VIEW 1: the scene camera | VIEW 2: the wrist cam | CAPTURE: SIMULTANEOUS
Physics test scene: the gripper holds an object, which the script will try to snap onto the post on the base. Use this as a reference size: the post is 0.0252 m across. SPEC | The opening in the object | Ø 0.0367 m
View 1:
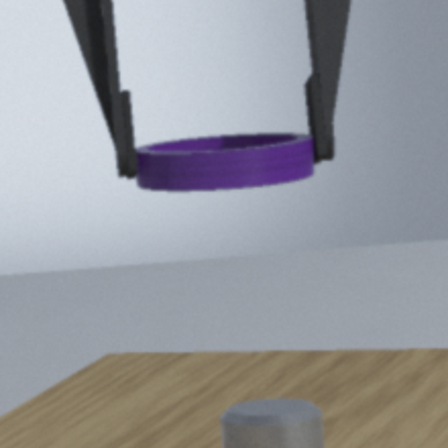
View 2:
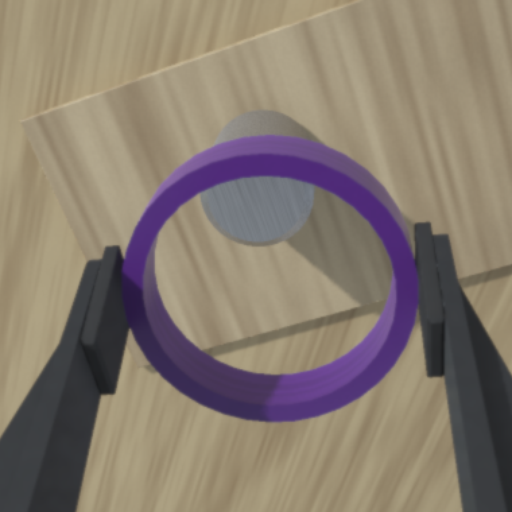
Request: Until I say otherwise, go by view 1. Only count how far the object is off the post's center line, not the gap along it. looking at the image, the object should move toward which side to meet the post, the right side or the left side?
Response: the right side

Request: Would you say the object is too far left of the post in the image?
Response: Yes

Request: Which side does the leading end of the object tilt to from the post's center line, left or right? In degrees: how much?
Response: 0°

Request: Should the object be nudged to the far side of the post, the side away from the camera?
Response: Yes

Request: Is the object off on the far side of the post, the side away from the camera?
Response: No
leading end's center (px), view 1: (224, 180)
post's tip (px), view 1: (270, 407)
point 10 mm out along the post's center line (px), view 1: (267, 368)
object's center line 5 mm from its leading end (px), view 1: (223, 160)
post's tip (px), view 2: (255, 196)
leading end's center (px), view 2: (272, 272)
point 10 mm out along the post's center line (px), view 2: (252, 213)
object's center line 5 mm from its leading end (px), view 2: (270, 285)
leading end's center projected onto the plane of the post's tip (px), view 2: (288, 155)
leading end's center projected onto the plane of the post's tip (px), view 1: (242, 416)

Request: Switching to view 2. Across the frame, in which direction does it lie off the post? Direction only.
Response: right

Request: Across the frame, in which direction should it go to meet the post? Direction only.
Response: left

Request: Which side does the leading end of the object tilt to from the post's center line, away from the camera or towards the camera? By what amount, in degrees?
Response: 0°
